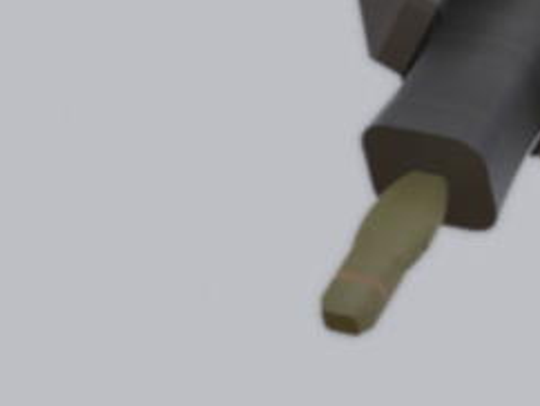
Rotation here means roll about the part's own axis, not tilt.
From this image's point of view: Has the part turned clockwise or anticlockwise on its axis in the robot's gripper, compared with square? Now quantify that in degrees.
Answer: 30 deg anticlockwise

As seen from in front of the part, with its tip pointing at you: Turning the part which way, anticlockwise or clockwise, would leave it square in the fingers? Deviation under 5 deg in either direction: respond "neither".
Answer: Clockwise

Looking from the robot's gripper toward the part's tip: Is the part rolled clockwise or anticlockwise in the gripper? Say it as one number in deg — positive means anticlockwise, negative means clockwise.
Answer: -30

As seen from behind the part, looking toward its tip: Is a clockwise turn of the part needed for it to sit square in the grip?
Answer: No
